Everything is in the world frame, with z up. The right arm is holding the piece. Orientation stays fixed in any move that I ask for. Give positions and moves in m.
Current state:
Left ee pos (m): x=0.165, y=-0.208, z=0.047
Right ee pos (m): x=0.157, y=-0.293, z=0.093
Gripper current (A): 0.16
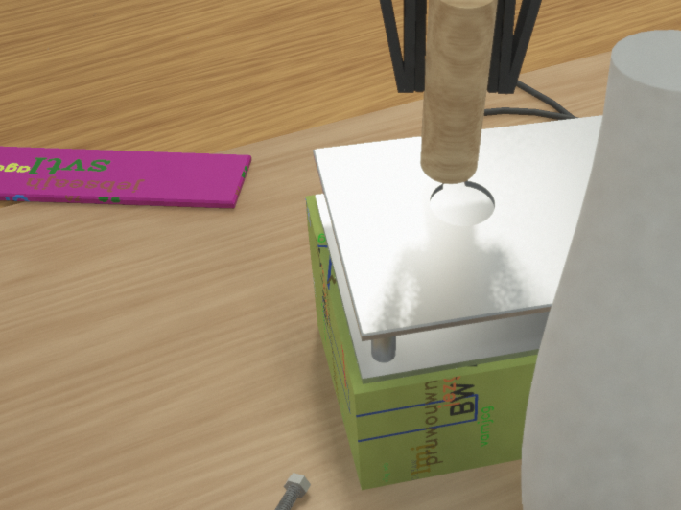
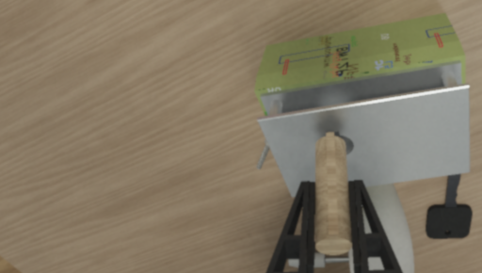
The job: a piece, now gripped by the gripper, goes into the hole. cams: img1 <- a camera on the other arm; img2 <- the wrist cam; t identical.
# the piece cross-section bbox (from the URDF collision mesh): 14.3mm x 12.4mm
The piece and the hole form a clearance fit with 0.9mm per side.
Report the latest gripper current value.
0.16 A
